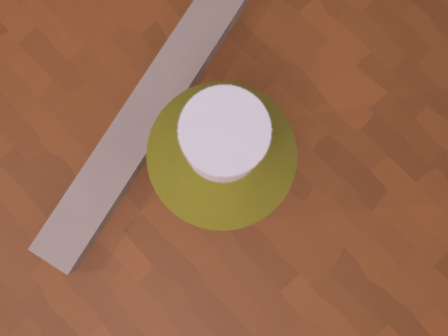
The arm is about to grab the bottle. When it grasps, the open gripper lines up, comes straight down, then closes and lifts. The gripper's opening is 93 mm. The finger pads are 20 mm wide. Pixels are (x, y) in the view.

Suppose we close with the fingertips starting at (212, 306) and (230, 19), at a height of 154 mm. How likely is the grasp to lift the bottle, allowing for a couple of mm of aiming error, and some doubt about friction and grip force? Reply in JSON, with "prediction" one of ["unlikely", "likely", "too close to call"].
{"prediction": "likely"}
